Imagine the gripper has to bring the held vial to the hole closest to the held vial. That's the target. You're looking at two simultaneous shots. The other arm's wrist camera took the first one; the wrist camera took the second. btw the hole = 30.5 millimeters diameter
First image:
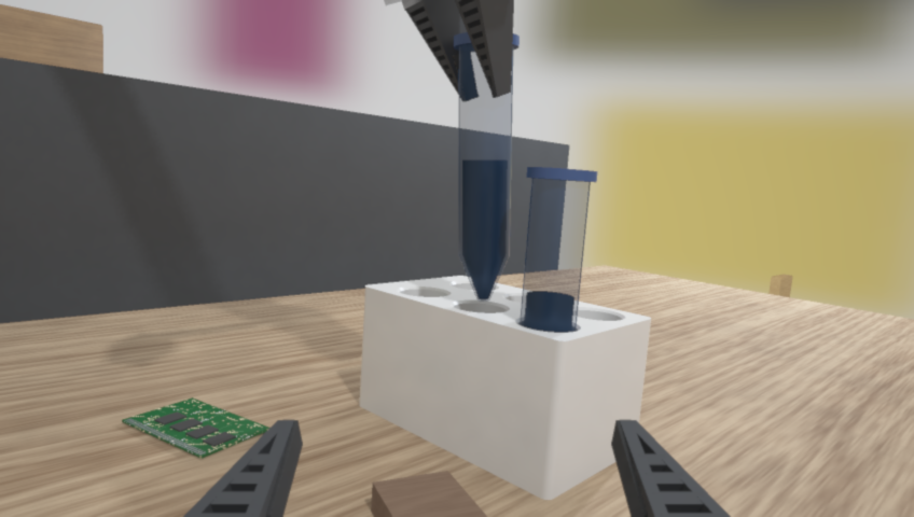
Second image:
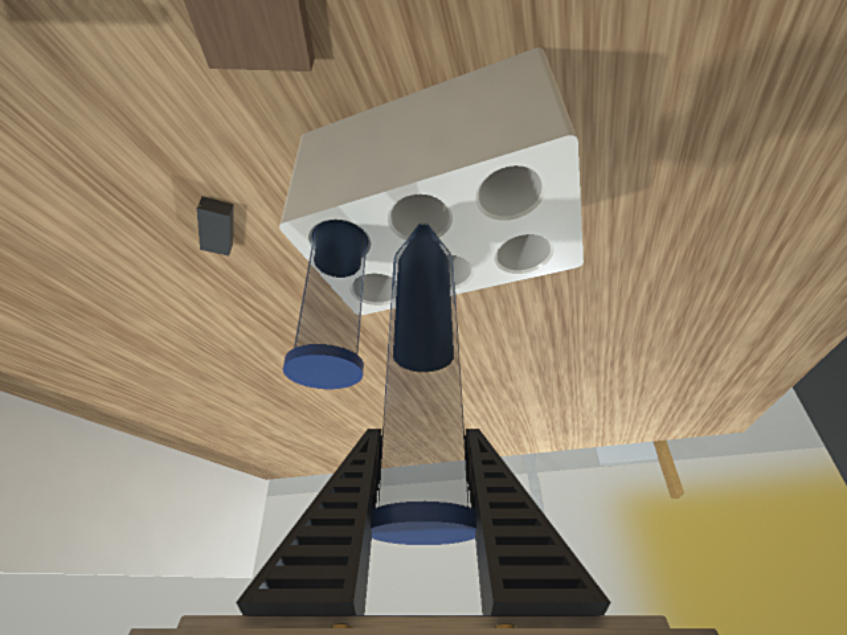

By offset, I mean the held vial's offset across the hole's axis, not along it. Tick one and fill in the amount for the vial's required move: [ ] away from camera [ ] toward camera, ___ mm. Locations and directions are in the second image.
Toward camera, 3 mm
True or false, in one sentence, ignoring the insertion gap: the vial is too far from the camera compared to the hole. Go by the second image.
True, it is too far from the camera.
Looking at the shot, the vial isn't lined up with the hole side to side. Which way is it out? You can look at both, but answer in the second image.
Right
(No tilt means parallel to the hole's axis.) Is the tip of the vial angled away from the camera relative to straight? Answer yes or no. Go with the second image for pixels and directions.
yes
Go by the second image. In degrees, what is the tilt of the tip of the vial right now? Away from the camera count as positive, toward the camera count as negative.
+4.9°
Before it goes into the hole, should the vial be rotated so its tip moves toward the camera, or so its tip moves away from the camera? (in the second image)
It should be rotated so its tip moves toward the camera.
